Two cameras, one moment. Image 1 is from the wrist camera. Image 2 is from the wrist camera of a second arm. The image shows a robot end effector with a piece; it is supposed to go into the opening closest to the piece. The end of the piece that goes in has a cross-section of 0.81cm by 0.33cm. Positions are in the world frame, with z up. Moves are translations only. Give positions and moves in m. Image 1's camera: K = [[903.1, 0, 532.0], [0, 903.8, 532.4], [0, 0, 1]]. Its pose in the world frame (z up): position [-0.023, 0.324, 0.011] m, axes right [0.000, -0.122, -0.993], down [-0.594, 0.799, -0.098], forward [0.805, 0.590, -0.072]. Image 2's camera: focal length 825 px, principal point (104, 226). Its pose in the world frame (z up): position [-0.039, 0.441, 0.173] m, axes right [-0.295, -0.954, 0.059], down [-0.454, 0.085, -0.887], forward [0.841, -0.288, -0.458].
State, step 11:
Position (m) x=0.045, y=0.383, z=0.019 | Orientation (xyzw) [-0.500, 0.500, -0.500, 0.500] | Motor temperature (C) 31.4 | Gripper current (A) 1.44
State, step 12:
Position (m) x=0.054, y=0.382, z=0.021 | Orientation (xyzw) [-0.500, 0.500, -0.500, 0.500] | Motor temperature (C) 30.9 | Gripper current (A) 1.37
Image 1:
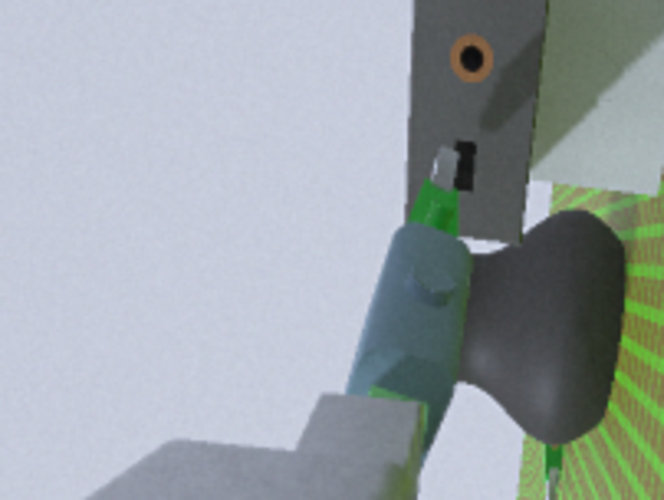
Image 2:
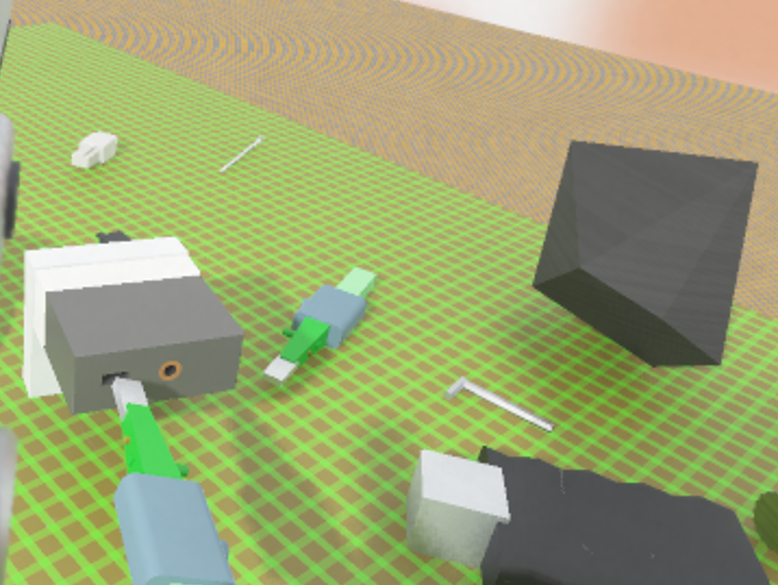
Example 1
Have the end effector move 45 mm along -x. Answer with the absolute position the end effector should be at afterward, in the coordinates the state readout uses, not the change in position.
x=0.009, y=0.382, z=0.021

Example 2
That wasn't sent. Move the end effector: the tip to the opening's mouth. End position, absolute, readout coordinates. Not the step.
x=0.061, y=0.383, z=0.018

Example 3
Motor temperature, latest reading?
30.9 C

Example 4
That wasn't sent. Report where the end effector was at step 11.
x=0.045, y=0.383, z=0.019

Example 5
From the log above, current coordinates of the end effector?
x=0.054, y=0.382, z=0.021
